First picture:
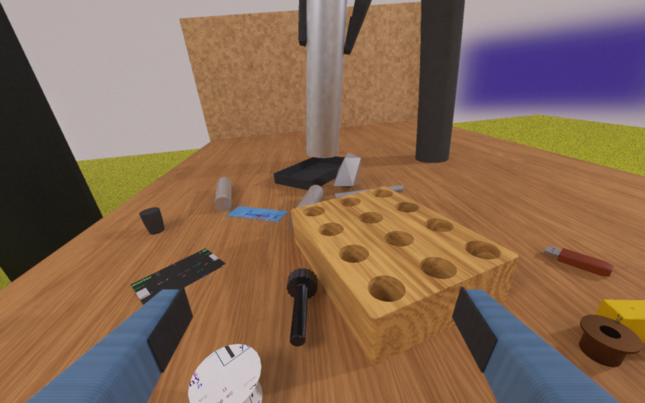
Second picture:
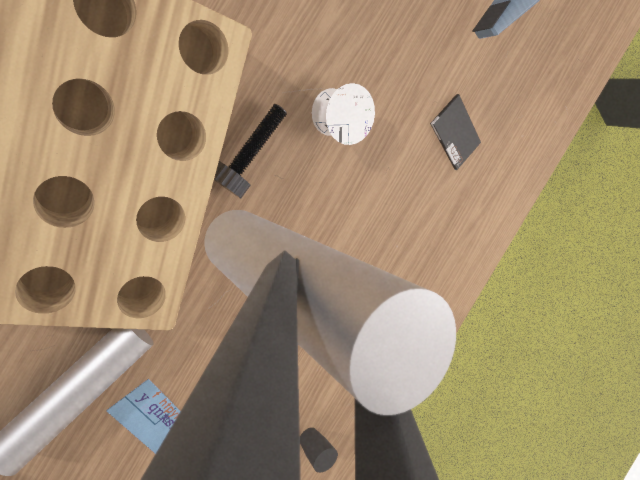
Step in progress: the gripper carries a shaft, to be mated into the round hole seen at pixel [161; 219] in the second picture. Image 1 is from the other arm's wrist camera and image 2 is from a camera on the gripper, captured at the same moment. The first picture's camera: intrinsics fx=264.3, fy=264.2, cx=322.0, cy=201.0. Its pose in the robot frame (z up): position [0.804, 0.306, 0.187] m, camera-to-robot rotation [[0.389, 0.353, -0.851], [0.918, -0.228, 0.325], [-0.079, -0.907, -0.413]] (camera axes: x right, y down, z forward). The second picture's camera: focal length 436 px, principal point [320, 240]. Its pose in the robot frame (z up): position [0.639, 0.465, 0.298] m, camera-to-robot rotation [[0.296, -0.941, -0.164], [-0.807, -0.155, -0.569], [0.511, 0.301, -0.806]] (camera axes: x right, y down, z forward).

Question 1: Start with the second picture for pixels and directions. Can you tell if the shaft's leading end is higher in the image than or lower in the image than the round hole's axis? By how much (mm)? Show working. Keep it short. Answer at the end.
Tip at [236, 241], round hole at [161, 219]
Gap along the axis ≈ 85.7 mm
Pushed straight in, it lands at [183, 196]
Its miss has a component of 19.7 px up in the image
Scale that way ≈ 1.68 px/mm
Offset = 19.7 / 1.68 = 11.7 mm
Final answer: Higher, 11.7 mm
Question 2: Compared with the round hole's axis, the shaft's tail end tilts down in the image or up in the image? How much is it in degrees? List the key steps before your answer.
Tip at [236, 241]
50 mm back along its center line: [283, 272]
If it were straight, that would be at [290, 287]
The difference has a component of 15.9 px up in the image
At about 2.77 px/mm, that's 15.9 / 2.77 = 5.7 mm
Its tail end leans asin(5.7 / 50) = 7° that way, so its tip points down in the image
Final answer: Up, 7 degrees
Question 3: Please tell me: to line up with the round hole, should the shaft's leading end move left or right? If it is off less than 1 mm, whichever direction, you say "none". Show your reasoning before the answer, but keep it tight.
Tip at [236, 241], round hole at [161, 219]
Gap along the axis ≈ 85.7 mm
Pushed straight in, it lands at [183, 196]
Its miss has a component of 25.1 px right
Scale that way ≈ 1.79 px/mm
Offset = 25.1 / 1.79 = 14.0 mm
Final answer: Left
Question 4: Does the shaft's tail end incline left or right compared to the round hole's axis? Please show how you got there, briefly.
Tip at [236, 241]
50 mm back along its center line: [283, 272]
If it were straight, that would be at [290, 287]
The difference has a component of 5.9 px left
At about 2.82 px/mm, that's 5.9 / 2.82 = 2.1 mm
Its tail end leans asin(2.1 / 50) = 2° that way, so its tip points right
Final answer: Left
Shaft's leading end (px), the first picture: [322, 152]
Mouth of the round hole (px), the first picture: [330, 229]
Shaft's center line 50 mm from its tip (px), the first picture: [324, 89]
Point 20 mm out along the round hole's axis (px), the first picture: [329, 211]
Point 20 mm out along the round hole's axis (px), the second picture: [169, 229]
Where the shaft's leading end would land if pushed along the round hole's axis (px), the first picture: [329, 238]
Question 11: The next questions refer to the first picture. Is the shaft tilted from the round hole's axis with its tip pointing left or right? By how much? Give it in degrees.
Left, 6 degrees
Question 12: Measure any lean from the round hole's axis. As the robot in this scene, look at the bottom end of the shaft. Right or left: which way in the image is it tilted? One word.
left
